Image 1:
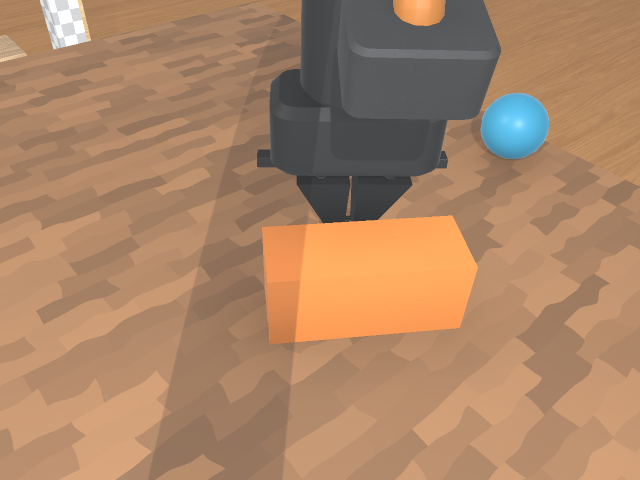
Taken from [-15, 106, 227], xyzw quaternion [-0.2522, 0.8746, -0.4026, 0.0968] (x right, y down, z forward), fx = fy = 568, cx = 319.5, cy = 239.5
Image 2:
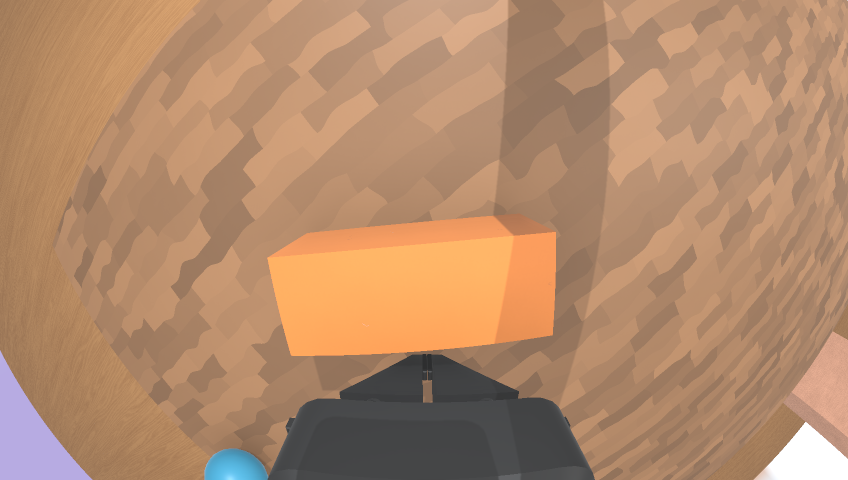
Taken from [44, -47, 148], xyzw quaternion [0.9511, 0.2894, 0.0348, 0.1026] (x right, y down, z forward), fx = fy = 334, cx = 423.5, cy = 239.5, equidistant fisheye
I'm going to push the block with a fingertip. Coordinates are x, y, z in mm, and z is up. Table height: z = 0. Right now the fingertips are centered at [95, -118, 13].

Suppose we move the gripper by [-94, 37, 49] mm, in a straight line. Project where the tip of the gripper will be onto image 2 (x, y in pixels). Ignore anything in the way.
[230, 189]

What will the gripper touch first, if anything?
The block

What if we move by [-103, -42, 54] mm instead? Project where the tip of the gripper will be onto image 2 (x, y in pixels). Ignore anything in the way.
[146, 357]
